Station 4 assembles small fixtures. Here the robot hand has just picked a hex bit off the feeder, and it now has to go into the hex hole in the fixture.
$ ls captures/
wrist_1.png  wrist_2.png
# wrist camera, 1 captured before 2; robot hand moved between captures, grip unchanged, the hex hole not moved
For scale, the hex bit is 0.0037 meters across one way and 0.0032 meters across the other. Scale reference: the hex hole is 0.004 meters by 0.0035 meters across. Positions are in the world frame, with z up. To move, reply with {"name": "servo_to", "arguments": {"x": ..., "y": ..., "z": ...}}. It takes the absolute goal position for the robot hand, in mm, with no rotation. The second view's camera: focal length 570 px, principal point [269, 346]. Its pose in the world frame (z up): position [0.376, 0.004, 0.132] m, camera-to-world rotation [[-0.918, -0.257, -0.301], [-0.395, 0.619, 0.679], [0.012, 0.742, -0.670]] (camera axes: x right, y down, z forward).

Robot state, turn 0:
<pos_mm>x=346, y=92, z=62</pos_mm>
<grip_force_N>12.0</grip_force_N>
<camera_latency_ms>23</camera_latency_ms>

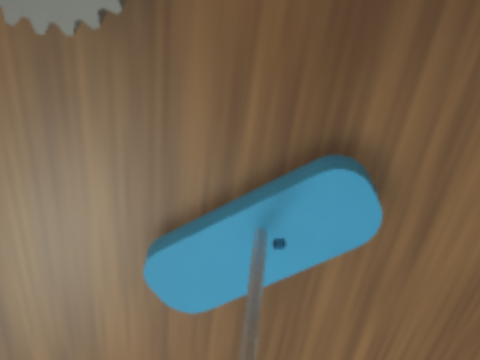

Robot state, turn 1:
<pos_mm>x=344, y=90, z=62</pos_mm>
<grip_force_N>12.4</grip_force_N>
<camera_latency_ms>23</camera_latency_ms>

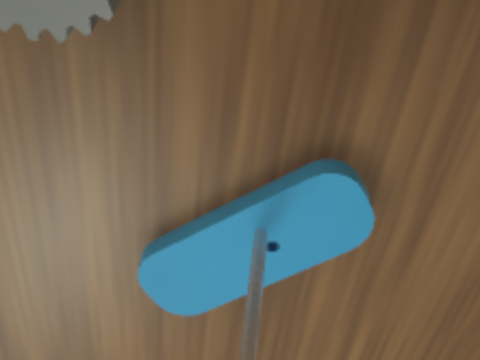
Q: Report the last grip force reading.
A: 12.4 N
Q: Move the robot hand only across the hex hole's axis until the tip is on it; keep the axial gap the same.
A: {"name": "servo_to", "arguments": {"x": 339, "y": 94, "z": 62}}
